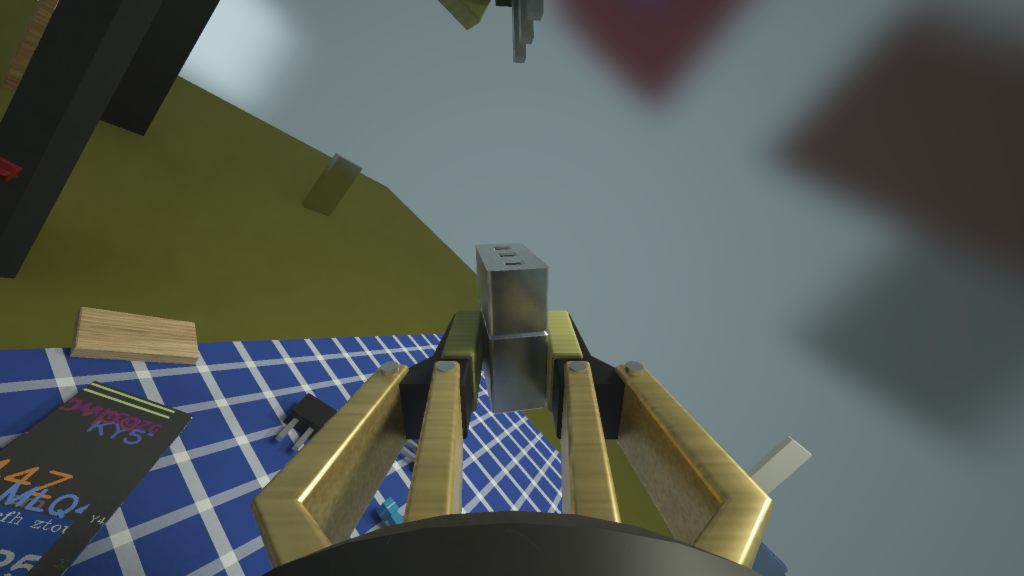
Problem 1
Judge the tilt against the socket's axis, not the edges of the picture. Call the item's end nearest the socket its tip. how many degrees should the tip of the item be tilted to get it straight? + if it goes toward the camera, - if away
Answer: -8°
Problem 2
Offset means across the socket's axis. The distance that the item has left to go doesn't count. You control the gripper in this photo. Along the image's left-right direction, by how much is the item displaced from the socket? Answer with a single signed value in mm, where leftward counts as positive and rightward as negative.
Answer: -6.5 mm
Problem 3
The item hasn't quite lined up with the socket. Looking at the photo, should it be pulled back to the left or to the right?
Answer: It should be pulled back to the left.
